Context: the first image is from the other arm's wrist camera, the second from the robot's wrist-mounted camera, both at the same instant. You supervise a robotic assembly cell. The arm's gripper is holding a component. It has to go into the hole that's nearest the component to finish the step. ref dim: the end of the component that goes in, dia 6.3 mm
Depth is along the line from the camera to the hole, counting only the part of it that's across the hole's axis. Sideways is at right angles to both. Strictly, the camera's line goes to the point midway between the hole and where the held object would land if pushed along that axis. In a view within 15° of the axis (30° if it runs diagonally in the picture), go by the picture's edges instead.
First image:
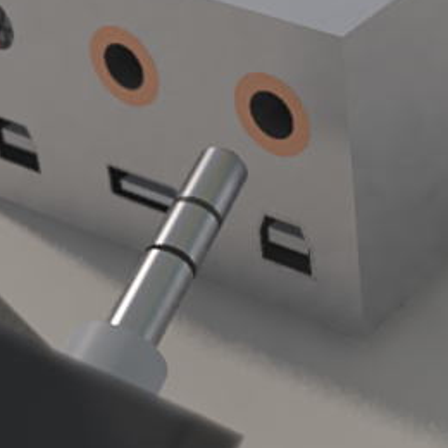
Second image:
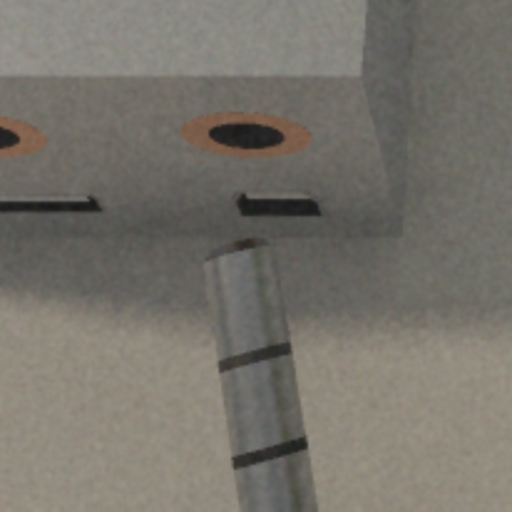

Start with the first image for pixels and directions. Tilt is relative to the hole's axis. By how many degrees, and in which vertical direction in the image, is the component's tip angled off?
19° up

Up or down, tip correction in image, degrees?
Down 19°

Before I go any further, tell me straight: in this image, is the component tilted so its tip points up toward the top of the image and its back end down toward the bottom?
Yes

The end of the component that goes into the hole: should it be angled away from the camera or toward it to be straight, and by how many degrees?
Toward the camera, 2°

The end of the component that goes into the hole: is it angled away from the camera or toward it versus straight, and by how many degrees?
Away from the camera, 2°

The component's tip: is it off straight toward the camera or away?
Away, by 2°.

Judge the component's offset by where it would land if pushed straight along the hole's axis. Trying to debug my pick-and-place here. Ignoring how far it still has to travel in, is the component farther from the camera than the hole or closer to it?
Farther

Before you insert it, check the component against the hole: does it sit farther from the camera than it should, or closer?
Farther

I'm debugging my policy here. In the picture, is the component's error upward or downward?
Downward
